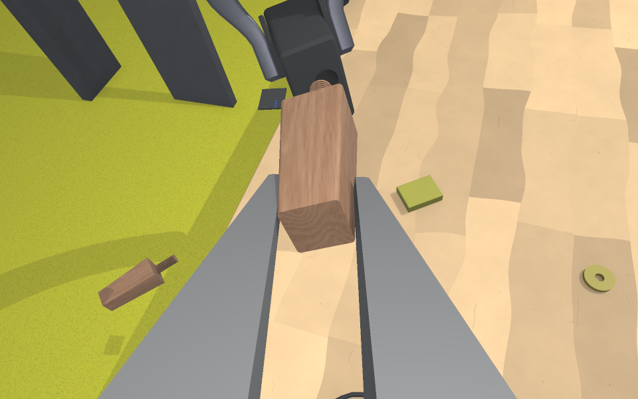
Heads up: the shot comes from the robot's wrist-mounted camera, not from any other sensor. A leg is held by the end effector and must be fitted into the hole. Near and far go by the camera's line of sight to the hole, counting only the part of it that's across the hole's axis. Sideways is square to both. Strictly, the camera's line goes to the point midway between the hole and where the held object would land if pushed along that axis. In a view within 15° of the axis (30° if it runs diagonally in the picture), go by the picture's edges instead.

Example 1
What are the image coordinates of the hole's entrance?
(326, 80)
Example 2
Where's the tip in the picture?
(321, 90)
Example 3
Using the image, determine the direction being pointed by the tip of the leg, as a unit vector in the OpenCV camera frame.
[0.02, -0.68, 0.73]
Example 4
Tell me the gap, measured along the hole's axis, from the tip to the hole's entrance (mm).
12
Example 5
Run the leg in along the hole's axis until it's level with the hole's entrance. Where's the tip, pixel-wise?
(315, 77)
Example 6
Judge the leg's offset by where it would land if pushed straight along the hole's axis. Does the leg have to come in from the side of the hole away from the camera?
No
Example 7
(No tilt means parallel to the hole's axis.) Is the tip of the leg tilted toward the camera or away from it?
away
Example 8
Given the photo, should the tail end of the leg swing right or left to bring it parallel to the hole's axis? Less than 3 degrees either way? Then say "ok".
Right
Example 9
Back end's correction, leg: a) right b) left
a
